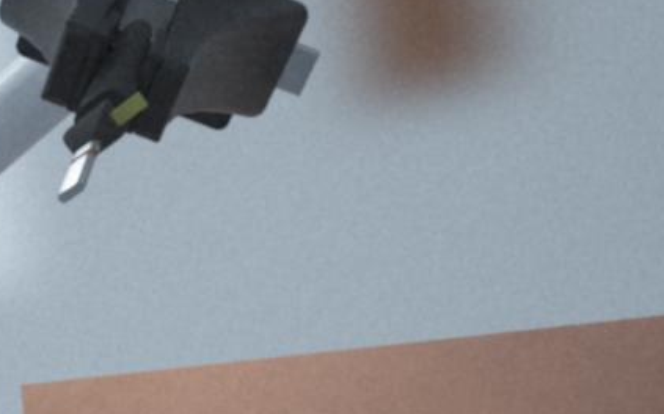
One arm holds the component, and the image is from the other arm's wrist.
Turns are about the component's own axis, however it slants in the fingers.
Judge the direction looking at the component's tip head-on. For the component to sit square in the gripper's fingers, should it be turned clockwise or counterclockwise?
counterclockwise
